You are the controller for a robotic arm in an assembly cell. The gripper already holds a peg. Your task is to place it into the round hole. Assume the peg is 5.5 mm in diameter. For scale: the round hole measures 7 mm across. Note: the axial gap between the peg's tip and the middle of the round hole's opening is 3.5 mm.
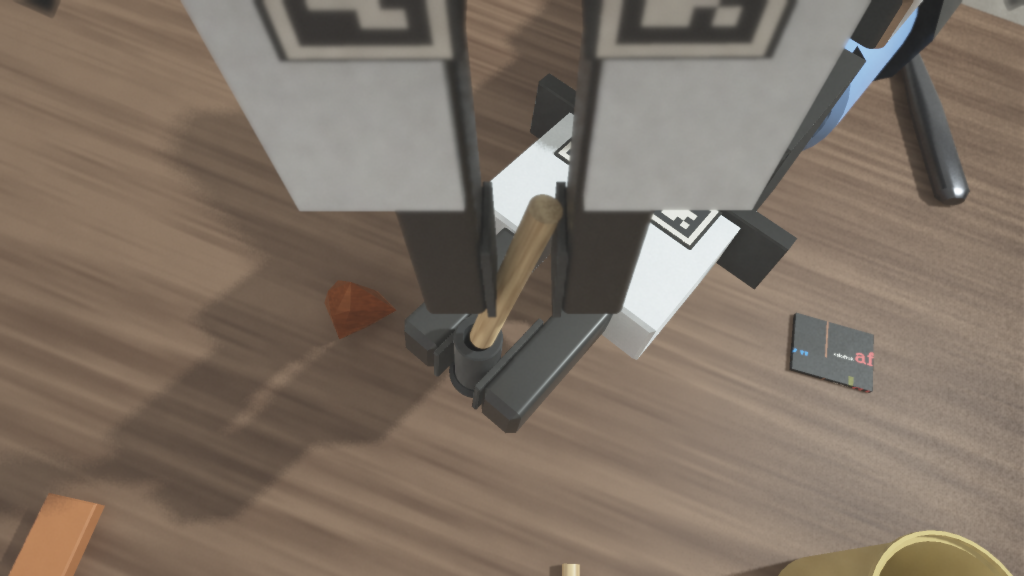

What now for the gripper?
Tilt the peg's back end 10° to the left, pivoting on its tip. Move the peg 1 mm to the left and 1 mm away from the viewer. Then guide it straight in.
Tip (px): (482, 336)
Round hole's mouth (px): (478, 337)
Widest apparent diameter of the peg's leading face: 25 px
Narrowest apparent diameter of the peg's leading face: 23 px
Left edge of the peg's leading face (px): (469, 335)
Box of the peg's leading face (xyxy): [469, 325, 494, 348]
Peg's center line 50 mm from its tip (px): (544, 211)
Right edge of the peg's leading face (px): (494, 338)
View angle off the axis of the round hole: 22°
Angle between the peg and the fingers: 14°
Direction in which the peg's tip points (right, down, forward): [-0.23, 0.45, 0.86]
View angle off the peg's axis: 26°
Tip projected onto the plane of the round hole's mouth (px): (481, 342)
